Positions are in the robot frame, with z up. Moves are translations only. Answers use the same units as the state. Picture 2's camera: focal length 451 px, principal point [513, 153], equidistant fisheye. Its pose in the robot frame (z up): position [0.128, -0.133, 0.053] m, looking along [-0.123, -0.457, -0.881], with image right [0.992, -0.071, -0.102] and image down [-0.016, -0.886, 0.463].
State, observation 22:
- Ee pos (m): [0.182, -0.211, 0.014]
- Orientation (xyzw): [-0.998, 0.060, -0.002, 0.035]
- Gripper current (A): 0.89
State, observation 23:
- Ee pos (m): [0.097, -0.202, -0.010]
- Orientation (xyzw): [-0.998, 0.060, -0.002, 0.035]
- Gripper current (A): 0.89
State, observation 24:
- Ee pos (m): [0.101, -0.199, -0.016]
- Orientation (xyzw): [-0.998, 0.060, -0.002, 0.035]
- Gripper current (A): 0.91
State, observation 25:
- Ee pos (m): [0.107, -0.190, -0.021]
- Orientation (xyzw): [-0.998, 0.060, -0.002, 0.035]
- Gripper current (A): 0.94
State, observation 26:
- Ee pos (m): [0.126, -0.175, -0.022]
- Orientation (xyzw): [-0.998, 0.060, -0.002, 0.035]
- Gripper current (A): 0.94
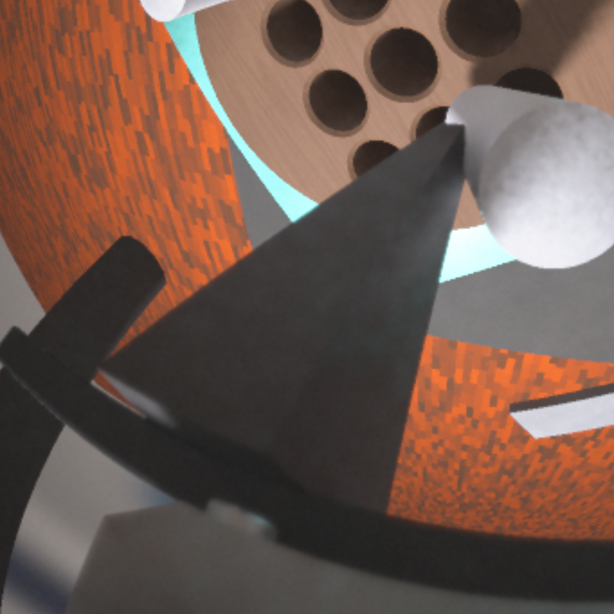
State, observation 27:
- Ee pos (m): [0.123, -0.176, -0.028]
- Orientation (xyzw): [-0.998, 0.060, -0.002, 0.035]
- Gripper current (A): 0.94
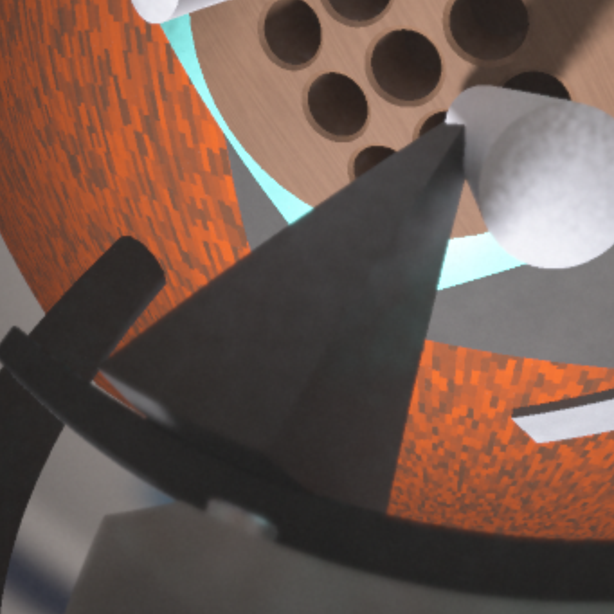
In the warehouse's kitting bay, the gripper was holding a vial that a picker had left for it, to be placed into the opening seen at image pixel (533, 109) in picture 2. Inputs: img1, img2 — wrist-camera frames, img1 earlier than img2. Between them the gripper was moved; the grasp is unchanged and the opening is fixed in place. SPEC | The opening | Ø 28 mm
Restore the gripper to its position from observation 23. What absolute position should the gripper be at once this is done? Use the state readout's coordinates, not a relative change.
[0.097, -0.202, -0.010]
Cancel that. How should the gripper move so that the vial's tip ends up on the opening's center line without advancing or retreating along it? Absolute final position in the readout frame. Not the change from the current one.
[0.141, -0.174, -0.028]
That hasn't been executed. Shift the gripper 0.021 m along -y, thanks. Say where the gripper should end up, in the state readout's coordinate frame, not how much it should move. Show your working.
Now at [0.123, -0.176, -0.028]
Move by [0.000, -0.021, 0.000]
x: 0.123 + 0.000 = 0.123
y: -0.176 - 0.021 = -0.197
z: -0.028 + 0.000 = -0.028
So: [0.123, -0.197, -0.028]
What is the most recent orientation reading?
[-0.998, 0.060, -0.002, 0.035]
